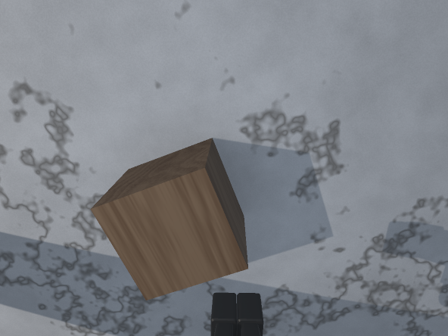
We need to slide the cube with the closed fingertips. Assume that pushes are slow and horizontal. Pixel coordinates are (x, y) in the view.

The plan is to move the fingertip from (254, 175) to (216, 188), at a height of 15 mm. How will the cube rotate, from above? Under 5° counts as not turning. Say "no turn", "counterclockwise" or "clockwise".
no turn
